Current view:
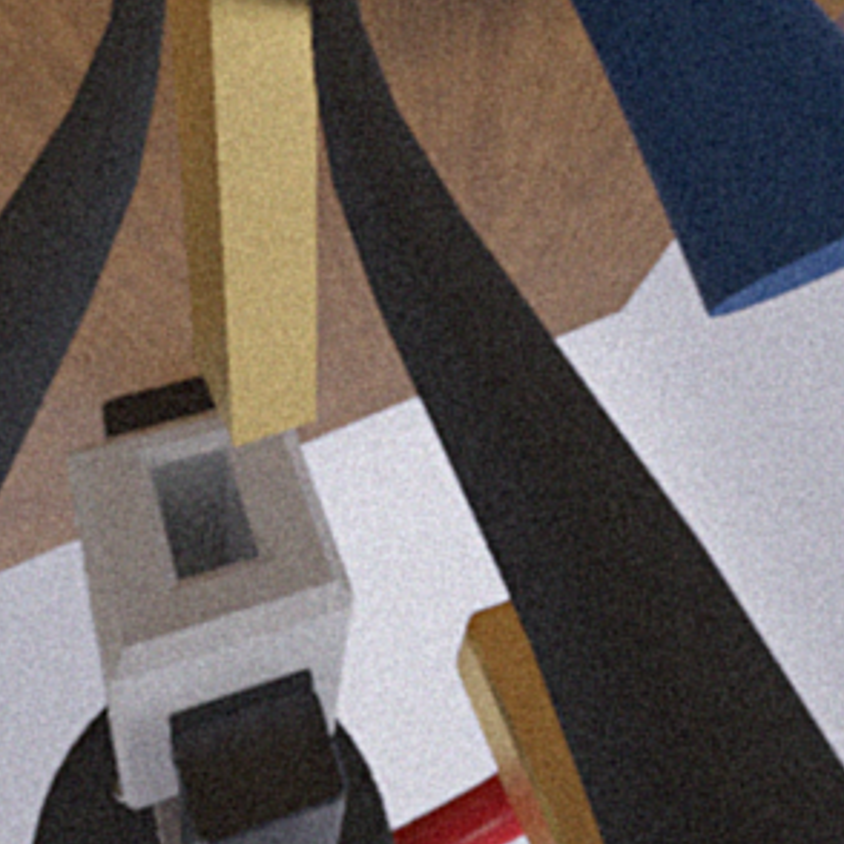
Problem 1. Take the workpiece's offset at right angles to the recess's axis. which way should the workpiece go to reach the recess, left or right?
left
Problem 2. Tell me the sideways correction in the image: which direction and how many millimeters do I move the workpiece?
Left, 6.1 mm
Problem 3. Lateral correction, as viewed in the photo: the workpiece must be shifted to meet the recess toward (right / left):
Left
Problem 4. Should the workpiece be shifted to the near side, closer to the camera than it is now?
No
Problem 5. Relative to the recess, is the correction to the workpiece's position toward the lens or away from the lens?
Away from the lens
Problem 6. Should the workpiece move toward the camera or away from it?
away
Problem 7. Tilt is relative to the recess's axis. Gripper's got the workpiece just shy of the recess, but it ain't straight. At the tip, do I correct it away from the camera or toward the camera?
Away
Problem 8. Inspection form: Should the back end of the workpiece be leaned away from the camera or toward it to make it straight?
The back end should be leaned 9° toward the camera.
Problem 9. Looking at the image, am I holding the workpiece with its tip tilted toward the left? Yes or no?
No
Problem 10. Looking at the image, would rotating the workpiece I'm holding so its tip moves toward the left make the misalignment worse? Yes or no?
No
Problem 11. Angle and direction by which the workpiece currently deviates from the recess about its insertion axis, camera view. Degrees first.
3° counterclockwise
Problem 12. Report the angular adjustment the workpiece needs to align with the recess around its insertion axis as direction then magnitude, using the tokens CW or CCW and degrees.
CW 3
